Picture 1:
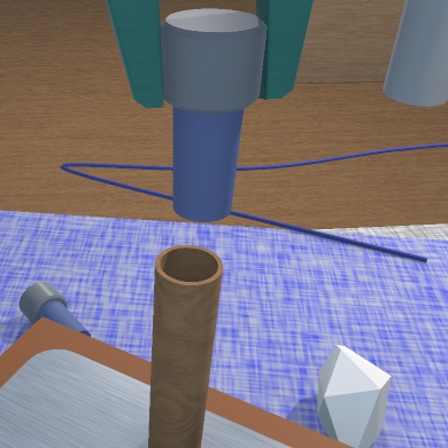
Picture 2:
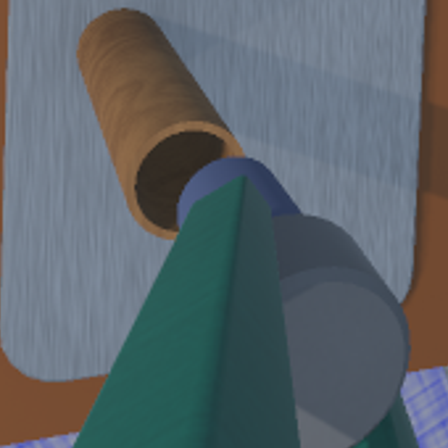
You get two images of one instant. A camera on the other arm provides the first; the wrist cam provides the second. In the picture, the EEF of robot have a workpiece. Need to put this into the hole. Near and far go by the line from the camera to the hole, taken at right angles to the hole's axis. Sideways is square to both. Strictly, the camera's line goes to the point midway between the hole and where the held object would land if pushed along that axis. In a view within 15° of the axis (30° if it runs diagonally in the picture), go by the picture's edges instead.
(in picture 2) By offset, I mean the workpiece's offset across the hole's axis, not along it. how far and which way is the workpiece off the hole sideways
3 mm right
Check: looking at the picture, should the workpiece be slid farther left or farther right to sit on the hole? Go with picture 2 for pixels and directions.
Farther left
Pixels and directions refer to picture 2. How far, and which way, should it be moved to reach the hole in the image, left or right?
3 mm left
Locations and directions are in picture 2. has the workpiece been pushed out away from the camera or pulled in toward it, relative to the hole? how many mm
pulled in toward the camera, 2 mm
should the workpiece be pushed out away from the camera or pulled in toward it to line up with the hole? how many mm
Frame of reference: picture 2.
pushed out away from the camera, 2 mm
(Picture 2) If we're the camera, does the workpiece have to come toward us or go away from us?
away from us
